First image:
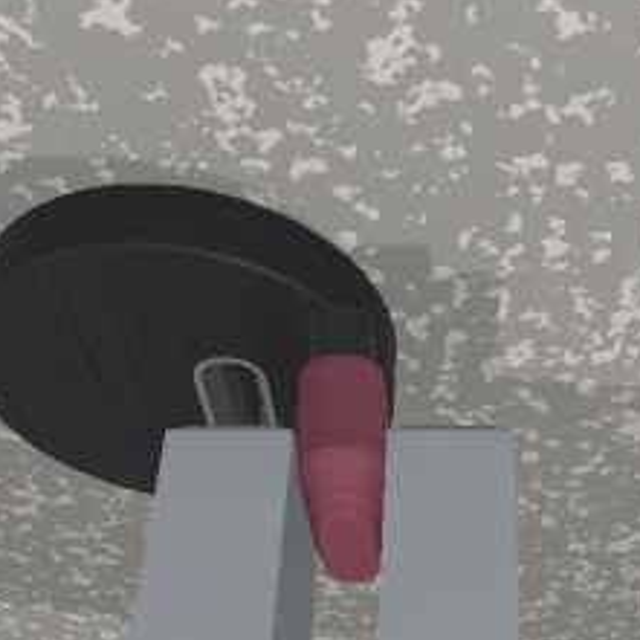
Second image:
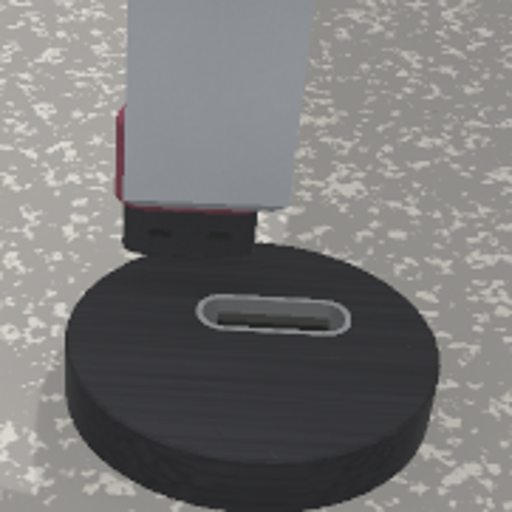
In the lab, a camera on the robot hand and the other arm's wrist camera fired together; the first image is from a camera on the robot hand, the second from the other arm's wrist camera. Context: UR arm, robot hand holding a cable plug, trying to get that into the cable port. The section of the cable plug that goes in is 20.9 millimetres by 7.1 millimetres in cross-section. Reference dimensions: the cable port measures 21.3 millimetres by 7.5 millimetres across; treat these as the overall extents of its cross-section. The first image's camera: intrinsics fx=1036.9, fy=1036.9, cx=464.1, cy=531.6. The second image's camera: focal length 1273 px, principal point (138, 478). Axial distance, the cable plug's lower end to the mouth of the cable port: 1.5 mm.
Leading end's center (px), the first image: (347, 360)
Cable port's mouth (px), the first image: (239, 412)
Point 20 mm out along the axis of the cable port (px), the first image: (222, 542)
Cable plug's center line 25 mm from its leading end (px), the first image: (349, 537)
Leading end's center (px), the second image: (188, 246)
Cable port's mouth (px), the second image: (273, 314)
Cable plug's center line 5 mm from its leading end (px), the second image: (190, 217)
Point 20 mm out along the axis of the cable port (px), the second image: (287, 195)
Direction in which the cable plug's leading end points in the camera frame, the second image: [-0.03, 0.79, 0.62]
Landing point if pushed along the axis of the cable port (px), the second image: (187, 254)
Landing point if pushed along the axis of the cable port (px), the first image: (348, 350)
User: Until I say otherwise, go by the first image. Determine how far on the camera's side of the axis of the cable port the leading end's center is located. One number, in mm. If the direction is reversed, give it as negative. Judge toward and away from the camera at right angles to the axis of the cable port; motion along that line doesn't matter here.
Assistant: +16
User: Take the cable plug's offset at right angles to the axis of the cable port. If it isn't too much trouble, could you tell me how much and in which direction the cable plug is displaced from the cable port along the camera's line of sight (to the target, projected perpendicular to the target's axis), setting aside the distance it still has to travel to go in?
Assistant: 16 mm toward the camera
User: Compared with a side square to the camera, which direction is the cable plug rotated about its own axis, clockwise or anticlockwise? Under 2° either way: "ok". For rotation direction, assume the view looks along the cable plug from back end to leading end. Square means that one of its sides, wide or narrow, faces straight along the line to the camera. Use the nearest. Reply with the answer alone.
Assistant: Anticlockwise
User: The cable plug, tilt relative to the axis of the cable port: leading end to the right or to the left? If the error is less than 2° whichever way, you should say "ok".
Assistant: Left
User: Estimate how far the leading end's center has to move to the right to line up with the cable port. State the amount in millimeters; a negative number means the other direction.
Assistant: -13
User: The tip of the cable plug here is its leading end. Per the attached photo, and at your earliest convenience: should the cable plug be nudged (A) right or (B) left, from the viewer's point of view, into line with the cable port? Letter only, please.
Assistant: B
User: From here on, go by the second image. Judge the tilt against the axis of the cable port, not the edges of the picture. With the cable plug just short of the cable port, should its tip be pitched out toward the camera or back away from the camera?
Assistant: Back away from the camera
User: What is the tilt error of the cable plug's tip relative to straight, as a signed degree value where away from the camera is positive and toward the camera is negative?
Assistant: -4°
